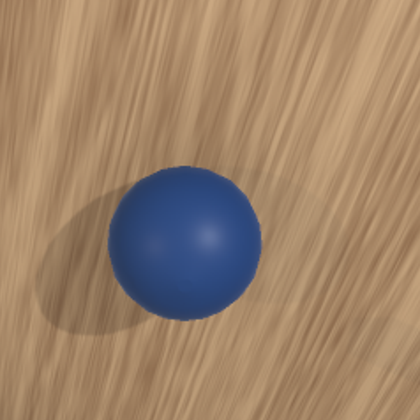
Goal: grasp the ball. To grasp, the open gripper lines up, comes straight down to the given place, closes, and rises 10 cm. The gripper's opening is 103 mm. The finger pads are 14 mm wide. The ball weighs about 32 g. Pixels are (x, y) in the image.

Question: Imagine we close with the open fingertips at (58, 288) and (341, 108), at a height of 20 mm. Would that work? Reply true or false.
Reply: true
